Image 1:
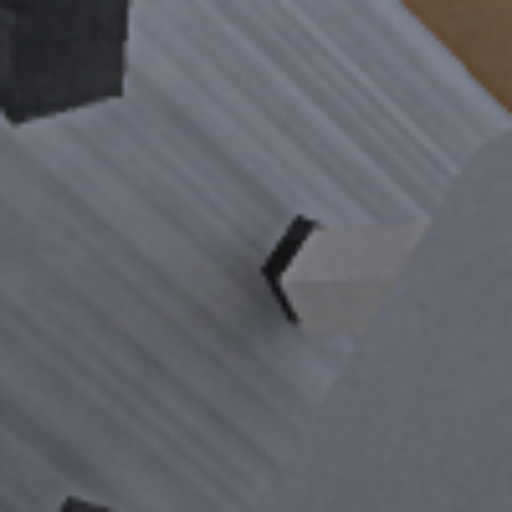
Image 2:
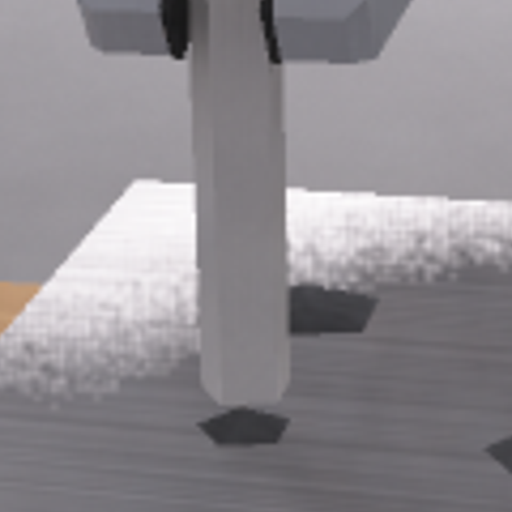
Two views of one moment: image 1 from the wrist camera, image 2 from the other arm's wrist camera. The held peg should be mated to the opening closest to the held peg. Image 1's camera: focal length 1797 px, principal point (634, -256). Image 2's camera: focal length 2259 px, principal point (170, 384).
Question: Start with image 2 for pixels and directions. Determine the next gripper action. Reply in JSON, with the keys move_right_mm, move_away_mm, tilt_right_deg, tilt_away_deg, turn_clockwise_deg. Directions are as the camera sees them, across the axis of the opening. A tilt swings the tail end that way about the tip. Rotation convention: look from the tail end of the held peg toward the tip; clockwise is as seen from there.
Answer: {"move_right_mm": -0.2, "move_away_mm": -1.1, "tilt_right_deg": 0, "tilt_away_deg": 0, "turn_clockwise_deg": 0}
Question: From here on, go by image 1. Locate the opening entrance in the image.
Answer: (309, 269)
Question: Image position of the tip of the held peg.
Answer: (324, 281)
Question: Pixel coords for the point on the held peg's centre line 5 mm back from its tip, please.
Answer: (362, 281)
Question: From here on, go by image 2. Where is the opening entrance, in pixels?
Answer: (244, 427)
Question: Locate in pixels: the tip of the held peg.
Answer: (246, 388)
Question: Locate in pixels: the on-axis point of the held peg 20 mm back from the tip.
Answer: (240, 160)
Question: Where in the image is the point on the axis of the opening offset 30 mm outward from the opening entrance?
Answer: (237, 81)
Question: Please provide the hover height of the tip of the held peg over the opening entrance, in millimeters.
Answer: 3
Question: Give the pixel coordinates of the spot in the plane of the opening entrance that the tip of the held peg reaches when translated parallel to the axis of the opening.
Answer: (247, 422)
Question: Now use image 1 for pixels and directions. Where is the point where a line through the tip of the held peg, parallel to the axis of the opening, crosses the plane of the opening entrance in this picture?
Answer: (301, 282)
